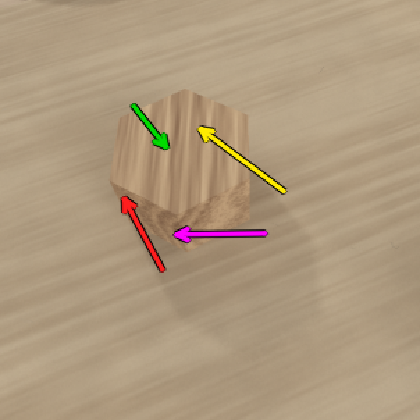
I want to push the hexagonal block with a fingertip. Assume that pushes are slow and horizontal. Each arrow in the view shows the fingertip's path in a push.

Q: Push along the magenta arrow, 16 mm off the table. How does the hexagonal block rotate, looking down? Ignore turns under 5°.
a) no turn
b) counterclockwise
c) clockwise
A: c
